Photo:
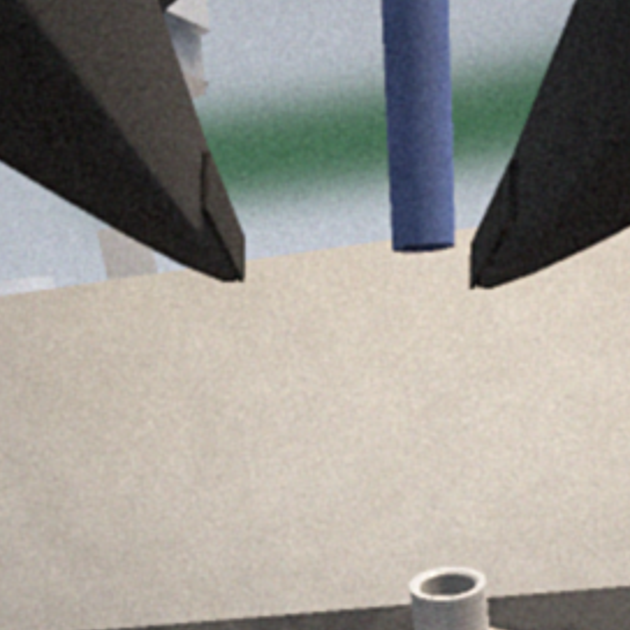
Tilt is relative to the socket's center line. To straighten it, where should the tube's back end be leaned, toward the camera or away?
It should be leaned toward the camera.
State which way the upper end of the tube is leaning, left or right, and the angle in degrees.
Right, 4 degrees
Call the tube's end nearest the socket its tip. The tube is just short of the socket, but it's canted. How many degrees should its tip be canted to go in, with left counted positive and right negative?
-4°
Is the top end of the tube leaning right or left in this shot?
Right.
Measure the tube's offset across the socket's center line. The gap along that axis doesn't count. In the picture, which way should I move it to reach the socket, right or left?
left
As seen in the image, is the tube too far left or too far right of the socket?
Too far right
